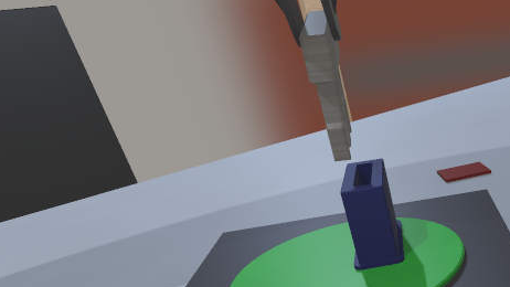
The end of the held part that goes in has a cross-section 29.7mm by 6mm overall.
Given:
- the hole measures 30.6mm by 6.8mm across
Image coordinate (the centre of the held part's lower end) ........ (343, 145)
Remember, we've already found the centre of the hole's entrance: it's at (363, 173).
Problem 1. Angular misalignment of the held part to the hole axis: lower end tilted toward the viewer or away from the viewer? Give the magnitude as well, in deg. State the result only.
12 deg away

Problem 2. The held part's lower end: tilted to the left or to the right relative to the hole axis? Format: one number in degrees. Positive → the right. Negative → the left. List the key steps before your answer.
Lower end at (343, 145)
30 mm back along its center line: (325, 64)
If it were straight, that would be at (322, 61)
The difference has a component of 2.1 px to the right
At about 2.9 px/mm, that's 2.1 / 2.9 = 0.7 mm
Its back end leans asin(0.7 / 30) = 1° that way, so its lower end points to the left
Answer: -1
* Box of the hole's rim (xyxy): [352, 162, 372, 186]
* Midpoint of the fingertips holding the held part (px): (321, 41)
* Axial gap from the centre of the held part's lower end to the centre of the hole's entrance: 12.3 mm
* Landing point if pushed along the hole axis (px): (351, 175)
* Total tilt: 12 deg
